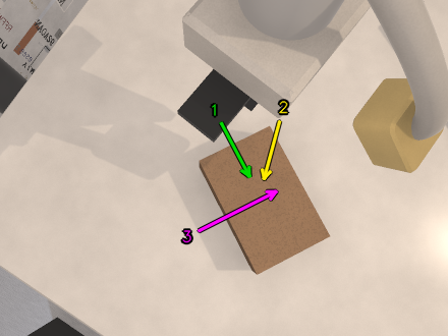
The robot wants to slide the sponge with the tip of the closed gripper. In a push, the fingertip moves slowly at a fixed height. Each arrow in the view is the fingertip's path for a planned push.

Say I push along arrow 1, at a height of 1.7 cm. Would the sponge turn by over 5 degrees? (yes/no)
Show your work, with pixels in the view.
The push goes from (221, 123) to (249, 176).
In the view, it goes mostly down.
The center of mass is at (260, 199).
The push's line passes through the center of mass.
Pushing down, through the center of mass, slides it with almost no turn.
Answer: no
